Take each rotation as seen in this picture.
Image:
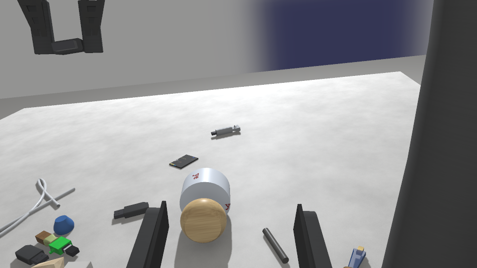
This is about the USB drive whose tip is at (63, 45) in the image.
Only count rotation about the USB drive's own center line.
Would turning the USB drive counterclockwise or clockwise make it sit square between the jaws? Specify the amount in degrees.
clockwise, 8 degrees
